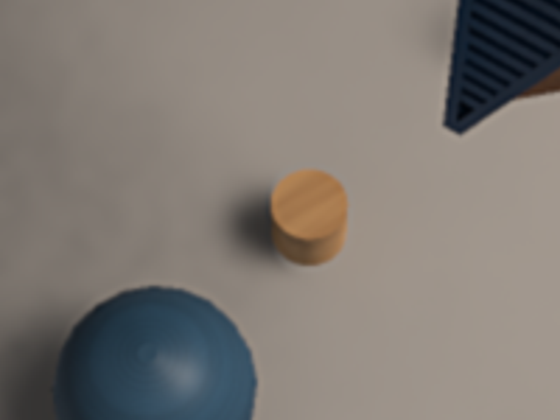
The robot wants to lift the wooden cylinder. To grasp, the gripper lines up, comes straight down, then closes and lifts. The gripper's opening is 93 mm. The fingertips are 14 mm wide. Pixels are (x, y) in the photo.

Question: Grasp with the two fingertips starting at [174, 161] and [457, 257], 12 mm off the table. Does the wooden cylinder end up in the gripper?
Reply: Yes.
